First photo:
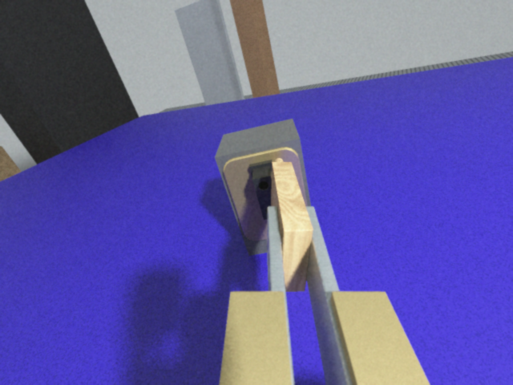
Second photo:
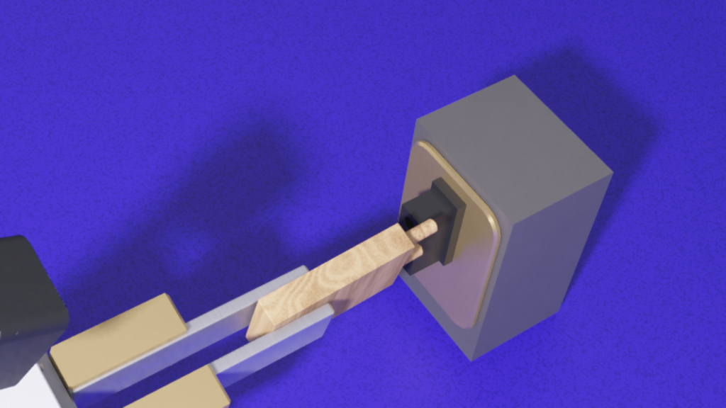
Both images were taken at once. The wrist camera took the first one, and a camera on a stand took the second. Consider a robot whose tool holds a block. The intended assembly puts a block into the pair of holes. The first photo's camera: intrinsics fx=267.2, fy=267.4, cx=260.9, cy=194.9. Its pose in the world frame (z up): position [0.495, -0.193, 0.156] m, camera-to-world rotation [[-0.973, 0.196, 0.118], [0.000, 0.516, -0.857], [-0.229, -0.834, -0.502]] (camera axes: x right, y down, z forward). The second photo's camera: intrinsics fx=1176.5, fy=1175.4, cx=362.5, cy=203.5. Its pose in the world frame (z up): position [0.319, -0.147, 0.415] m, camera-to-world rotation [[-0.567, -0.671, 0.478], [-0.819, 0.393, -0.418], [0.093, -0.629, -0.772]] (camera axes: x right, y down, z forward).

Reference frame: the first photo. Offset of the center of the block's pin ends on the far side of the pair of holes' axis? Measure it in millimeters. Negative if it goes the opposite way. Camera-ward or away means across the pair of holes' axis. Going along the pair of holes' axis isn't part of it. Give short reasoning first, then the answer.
The first photo: tip at [278, 176], pair of holes at [267, 198]
The second photo: tip at [426, 236], pair of holes at [406, 240]
Let g be the gap along the axis, d the offset away from the first photo's camera, and s the offset to the right in the first photo
s ≈ 8.0 mm
In the first photo it looks -13.4 mm out along the axis: 0.53 g + 0.85 d - 0.04 s = -13.4
In the second photo it looks -7.3 mm out along the axis: 0.9 g + 0.41 d - 0.15 s = -7.3
Solving: g = 0.3 mm, d = -15.6 mm
=> -15.6
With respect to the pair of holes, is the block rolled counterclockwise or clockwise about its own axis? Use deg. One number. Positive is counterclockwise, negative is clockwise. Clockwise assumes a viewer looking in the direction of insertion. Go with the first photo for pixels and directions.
-13
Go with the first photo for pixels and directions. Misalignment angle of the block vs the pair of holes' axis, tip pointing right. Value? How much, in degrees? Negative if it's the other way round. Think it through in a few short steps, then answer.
Tip at [278, 176]
50 mm back along its center line: [288, 227]
If it were straight, that would be at [284, 226]
The difference has a component of 4.1 px right
At about 2.21 px/mm, that's 4.1 / 2.21 = 1.9 mm
Its tail end leans asin(1.9 / 50) = 2° that way, so its tip points left
=> -2
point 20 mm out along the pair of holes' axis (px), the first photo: [267, 217]
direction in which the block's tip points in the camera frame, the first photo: [-0.04, -0.52, 0.85]
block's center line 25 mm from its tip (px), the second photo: [371, 267]
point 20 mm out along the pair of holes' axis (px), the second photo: [362, 262]
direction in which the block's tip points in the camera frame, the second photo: [0.80, -0.43, 0.42]
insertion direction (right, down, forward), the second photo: [0.82, -0.39, 0.42]
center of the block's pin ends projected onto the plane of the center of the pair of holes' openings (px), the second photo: [427, 236]
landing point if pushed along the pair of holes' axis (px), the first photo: [278, 176]
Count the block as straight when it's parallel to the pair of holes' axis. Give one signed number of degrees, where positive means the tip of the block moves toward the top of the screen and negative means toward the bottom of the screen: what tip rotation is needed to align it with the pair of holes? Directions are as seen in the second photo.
-2
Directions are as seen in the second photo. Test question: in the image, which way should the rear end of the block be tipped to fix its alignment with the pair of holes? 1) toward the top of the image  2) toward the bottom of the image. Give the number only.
1
